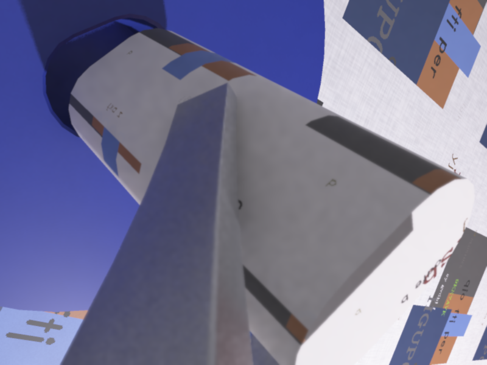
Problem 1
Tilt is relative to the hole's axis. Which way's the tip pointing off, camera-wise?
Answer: Toward the camera.

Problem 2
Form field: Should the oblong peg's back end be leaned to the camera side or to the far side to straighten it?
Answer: The back end should be leaned 4° to the camera side.

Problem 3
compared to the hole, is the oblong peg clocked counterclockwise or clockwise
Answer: counterclockwise

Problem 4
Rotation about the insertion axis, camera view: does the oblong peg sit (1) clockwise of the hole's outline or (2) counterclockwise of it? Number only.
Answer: 2

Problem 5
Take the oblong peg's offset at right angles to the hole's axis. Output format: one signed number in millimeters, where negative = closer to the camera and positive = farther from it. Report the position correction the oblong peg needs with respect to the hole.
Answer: -0.8

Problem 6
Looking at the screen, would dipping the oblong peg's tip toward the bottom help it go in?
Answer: Yes

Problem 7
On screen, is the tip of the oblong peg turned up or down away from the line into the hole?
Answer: up

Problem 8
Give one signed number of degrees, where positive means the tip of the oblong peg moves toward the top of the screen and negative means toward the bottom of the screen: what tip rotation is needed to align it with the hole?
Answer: -12

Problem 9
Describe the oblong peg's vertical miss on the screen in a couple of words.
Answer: Too far down
